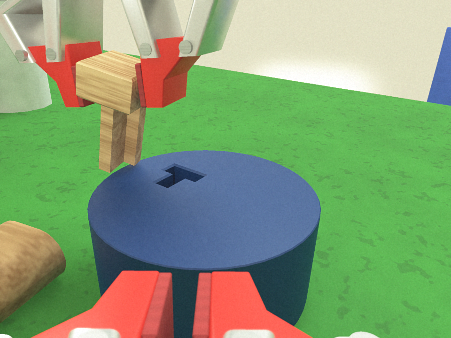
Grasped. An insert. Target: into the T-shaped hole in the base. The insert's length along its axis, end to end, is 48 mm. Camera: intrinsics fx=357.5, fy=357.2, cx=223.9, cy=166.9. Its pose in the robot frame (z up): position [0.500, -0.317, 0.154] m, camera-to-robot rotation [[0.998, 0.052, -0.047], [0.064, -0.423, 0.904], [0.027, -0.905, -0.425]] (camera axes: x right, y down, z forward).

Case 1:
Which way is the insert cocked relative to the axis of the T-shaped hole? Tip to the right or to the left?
left
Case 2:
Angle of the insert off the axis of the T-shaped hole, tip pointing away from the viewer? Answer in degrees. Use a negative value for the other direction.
10
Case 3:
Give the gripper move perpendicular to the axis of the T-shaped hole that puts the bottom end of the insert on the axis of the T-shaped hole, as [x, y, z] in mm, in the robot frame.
[29.6, -5.5, 0.0]
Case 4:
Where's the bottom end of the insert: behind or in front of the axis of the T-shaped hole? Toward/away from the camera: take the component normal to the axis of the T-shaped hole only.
behind
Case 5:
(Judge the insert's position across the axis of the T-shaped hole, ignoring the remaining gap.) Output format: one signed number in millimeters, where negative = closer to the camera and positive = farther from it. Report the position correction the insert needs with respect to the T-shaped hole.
-13.9
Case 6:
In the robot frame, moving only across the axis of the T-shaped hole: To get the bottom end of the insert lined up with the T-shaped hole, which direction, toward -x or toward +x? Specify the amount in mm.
29.6 mm +x
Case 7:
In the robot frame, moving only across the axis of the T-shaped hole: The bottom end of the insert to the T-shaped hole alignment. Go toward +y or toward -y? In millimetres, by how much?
5.5 mm -y
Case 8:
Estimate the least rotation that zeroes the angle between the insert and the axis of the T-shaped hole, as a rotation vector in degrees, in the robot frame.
[-7, -11, 0]
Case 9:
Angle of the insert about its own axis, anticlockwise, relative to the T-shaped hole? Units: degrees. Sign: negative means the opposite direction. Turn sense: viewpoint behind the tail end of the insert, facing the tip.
18
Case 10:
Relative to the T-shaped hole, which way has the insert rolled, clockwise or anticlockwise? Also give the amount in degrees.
18° anticlockwise
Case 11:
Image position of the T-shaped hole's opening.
[175, 176]
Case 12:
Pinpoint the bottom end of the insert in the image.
[115, 162]
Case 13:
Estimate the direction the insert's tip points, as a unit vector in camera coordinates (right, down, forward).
[-0.22, 0.82, 0.53]
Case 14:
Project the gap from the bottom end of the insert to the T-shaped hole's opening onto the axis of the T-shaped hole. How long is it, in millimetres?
2.9 mm
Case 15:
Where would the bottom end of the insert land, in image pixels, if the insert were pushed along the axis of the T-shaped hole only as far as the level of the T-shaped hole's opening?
[115, 167]
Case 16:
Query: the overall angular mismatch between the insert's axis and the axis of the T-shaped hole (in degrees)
13
